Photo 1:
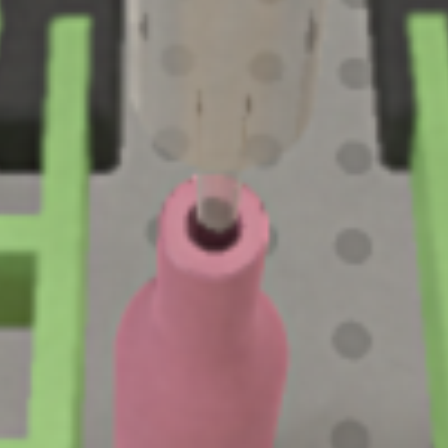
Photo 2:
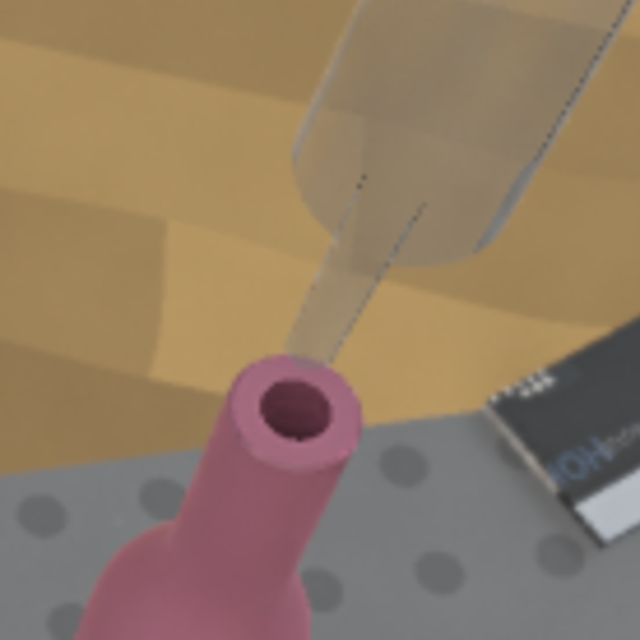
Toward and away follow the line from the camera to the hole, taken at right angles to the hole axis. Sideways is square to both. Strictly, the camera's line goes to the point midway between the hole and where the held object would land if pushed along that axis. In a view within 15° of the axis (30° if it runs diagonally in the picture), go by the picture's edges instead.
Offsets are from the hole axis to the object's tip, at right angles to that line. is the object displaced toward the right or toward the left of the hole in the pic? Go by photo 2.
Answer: toward the left
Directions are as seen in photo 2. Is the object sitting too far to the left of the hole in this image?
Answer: Yes
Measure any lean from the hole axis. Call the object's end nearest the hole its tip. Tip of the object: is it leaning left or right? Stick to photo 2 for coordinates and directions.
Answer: Left.
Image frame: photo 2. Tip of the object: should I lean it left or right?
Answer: Right.
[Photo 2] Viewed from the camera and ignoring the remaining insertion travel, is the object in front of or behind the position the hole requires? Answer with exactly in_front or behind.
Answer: behind
